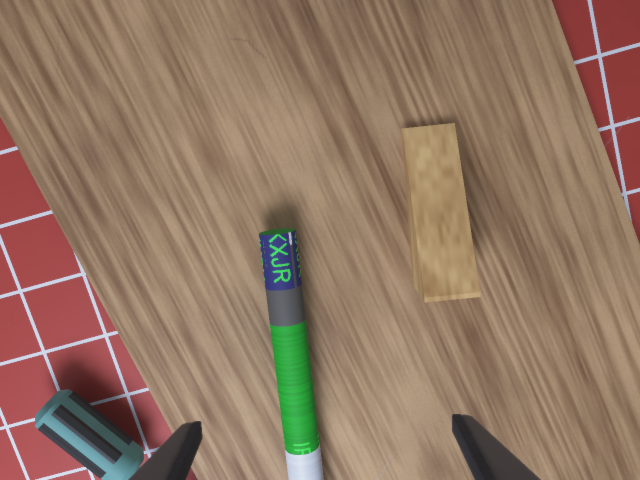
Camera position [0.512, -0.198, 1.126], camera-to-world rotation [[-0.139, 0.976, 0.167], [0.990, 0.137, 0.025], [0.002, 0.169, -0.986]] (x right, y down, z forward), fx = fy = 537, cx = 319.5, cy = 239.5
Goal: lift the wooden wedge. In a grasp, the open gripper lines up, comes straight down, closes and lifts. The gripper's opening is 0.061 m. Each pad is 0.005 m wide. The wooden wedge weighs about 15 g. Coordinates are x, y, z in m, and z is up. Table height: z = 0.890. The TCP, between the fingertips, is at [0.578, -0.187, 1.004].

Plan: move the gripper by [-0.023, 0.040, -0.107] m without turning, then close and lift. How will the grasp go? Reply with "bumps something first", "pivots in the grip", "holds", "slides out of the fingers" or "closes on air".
holds

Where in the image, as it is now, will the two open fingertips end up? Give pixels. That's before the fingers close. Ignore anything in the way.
[350, 265] and [490, 261]

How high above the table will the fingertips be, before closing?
0.007 m

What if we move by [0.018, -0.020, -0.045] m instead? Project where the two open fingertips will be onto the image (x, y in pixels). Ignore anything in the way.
[164, 401] and [348, 396]

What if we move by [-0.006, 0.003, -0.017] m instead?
[228, 377] and [451, 371]

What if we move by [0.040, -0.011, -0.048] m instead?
[188, 459] and [366, 454]
